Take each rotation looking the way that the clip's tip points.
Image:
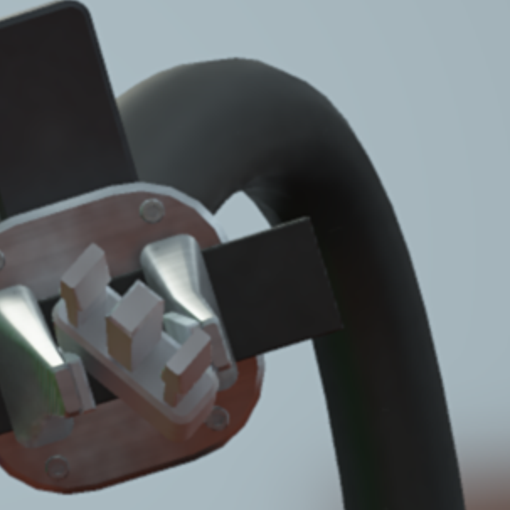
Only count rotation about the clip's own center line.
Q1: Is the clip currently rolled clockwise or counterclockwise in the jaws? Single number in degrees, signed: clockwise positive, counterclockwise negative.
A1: 32
